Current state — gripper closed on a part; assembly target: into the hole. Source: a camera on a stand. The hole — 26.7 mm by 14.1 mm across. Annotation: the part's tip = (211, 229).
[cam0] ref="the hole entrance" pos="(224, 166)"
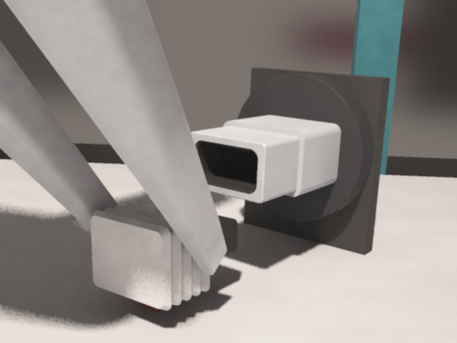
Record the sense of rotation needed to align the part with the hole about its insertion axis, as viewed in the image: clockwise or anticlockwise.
clockwise
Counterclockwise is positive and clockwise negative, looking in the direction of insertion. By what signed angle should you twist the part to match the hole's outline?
-2.1°
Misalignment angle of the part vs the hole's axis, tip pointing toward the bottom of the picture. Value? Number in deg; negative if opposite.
0.0
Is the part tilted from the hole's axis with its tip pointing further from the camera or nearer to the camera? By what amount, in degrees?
0.0 deg
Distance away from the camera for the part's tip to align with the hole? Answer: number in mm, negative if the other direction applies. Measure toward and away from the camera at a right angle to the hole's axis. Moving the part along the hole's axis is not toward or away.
-12.0
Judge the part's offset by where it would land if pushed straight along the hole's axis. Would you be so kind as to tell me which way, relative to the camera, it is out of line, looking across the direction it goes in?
Away from the camera
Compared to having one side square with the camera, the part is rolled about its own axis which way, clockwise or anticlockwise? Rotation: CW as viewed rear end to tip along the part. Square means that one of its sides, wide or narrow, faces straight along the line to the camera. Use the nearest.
clockwise
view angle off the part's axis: 41.4 deg
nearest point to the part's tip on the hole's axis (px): (219, 167)
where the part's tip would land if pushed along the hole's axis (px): (216, 227)
